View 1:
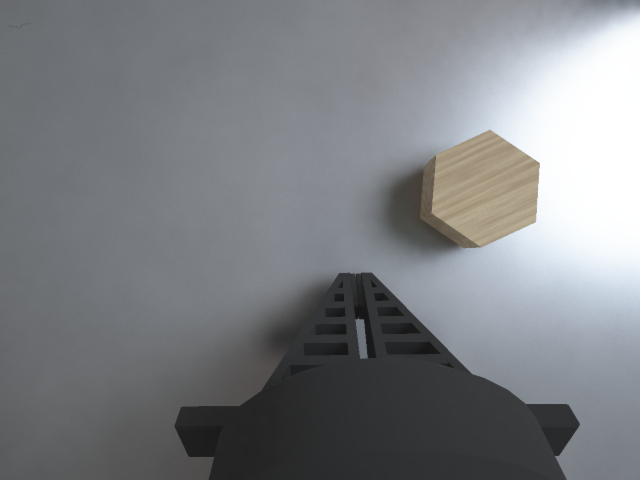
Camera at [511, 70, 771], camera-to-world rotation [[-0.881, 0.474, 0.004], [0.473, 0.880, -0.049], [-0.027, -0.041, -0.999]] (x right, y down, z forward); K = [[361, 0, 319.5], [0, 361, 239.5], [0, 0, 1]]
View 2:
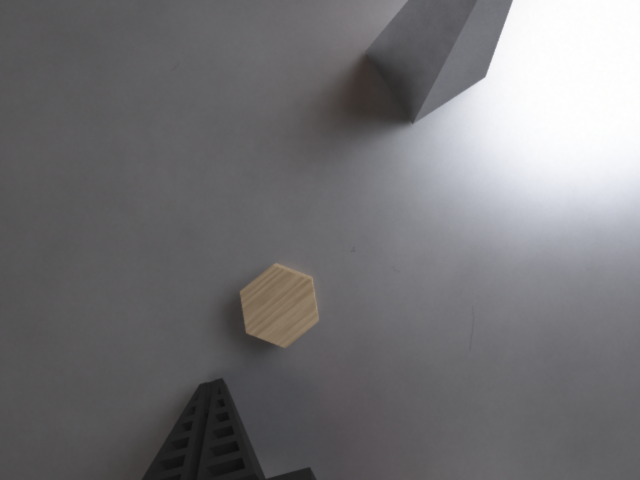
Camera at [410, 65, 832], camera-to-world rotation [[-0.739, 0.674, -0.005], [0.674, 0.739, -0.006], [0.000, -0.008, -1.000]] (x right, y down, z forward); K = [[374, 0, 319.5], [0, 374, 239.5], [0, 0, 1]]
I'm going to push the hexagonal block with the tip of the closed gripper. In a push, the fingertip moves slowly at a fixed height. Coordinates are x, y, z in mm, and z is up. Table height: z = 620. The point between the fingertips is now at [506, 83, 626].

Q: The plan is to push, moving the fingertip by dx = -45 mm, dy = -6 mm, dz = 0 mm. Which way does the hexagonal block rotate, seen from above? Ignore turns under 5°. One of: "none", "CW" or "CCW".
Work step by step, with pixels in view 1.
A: The push goes from [355, 279] to [447, 213].
In view 1, it goes mostly right.
The center of mass is at [476, 192].
The push's line passes through the center of mass.
Pushing right, through the center of mass, slides it with almost no turn.
Answer: none
